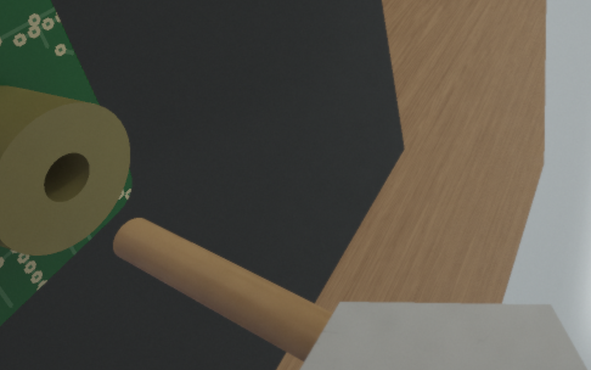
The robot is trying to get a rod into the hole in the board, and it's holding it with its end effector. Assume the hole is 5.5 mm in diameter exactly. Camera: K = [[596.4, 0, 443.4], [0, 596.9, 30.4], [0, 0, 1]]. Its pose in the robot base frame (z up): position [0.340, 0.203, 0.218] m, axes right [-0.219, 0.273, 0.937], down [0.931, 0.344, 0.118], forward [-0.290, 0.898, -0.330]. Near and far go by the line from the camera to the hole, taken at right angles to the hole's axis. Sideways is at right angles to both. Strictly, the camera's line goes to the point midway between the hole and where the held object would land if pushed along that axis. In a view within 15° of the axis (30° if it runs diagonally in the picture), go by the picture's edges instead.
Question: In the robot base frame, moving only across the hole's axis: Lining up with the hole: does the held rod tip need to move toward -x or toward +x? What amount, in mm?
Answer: -x, 4.6 mm
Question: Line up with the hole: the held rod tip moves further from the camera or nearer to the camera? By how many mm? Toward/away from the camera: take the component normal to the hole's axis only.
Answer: nearer, 4.2 mm
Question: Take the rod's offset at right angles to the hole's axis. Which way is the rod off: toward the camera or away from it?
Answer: Away from the camera, 4.2 mm.
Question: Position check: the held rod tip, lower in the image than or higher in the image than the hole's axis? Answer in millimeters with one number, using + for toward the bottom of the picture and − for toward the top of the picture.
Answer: +4.0
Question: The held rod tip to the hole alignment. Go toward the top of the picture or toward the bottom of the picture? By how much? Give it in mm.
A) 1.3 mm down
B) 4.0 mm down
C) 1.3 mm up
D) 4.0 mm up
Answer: D
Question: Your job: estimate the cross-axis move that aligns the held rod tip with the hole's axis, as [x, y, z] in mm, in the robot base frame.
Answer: [-4.6, -3.6, 0.0]
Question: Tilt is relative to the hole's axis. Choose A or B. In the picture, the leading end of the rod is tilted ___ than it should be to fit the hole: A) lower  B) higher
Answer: B
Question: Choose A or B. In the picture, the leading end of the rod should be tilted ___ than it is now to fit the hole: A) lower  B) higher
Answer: A
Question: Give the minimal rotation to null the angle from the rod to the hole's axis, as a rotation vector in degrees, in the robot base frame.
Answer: [-8, -6, 0]
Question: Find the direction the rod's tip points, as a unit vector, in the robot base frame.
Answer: [-0.10, 0.14, -0.99]
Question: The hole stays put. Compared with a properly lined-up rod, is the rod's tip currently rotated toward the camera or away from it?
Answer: The tip is rotated 7.3° away from the camera.
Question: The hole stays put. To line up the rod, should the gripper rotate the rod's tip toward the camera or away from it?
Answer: Rotate the tip 7.3° toward the camera.
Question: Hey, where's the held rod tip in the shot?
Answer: [132, 237]
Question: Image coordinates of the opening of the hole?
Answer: [67, 177]
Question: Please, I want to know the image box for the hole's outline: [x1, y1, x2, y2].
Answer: [44, 152, 89, 202]
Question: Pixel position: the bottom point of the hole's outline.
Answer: [55, 201]
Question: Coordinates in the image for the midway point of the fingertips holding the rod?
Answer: [444, 366]
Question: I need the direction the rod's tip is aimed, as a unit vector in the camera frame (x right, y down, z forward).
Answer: [-0.86, -0.16, 0.48]
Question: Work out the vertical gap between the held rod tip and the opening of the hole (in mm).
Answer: 8.1 mm
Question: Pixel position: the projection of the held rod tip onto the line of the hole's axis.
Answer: [123, 192]
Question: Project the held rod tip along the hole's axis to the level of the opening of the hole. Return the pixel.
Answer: [78, 221]
